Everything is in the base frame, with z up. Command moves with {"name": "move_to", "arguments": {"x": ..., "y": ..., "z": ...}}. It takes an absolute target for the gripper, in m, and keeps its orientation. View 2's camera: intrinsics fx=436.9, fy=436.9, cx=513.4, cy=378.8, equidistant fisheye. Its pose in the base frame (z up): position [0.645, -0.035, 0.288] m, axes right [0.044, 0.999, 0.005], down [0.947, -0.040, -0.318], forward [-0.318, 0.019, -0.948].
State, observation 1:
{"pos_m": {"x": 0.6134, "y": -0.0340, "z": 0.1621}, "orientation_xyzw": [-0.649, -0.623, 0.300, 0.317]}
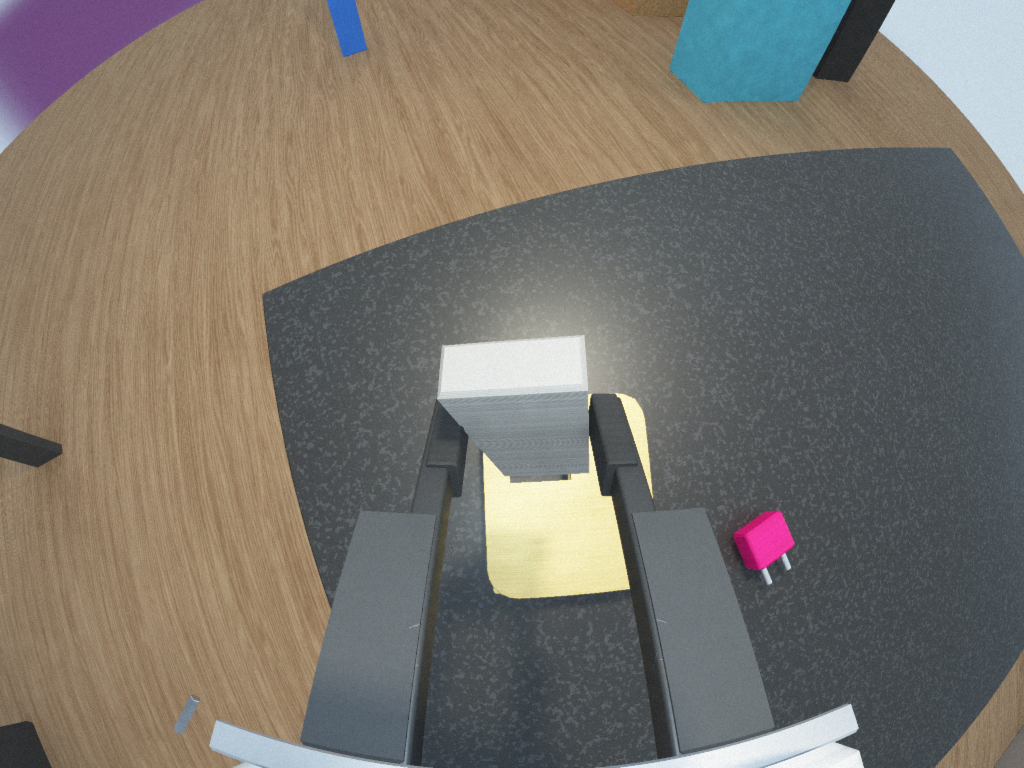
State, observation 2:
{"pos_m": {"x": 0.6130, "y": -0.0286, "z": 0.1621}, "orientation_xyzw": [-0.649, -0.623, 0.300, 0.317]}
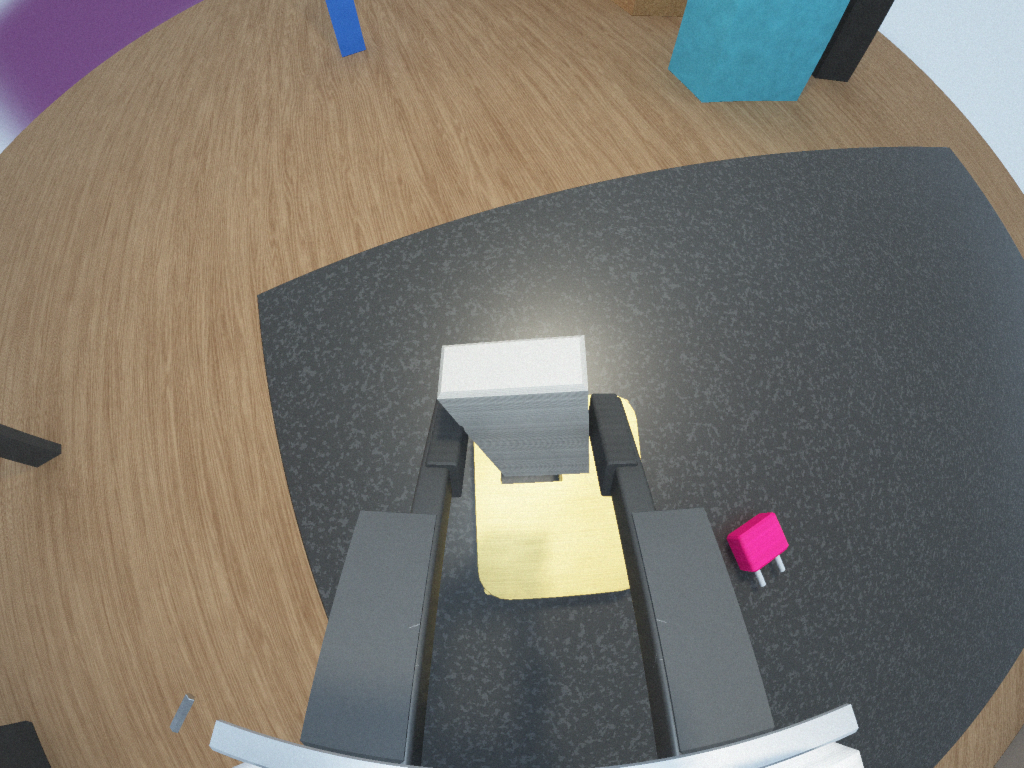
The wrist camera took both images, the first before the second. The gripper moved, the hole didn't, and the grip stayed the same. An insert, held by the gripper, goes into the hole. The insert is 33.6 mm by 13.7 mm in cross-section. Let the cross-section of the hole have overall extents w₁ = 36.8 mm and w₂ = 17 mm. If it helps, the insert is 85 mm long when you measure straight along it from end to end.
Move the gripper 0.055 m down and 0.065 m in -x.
{"name": "move_to", "arguments": {"x": 0.5480, "y": -0.0286, "z": 0.1071}}
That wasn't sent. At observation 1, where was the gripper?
{"x": 0.6134, "y": -0.0340, "z": 0.1621}
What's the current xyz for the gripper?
{"x": 0.6130, "y": -0.0286, "z": 0.1621}
